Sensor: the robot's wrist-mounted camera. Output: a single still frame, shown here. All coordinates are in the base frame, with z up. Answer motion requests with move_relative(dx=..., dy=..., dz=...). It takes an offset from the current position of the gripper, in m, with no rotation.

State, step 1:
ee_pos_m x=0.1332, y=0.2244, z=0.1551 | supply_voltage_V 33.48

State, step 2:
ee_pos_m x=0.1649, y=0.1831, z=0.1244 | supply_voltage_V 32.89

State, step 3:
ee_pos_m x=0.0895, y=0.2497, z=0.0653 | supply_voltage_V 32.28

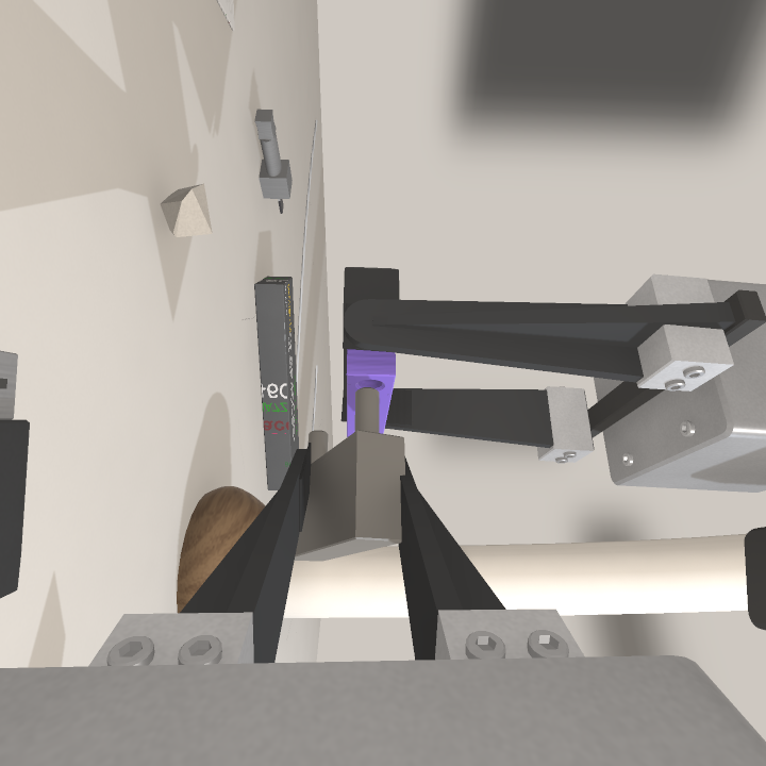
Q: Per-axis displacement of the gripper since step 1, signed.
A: x=-0.0437, y=0.0253, z=-0.0898
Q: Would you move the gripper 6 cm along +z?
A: move_relative(dx=0.0000, dy=0.0000, dz=0.0600)
